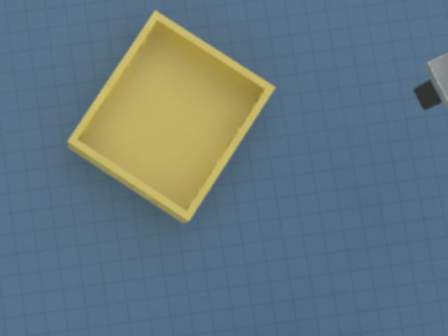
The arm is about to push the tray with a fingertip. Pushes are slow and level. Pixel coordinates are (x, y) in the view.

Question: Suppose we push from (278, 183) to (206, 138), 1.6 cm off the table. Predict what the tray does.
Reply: It slides along with almost no turn.
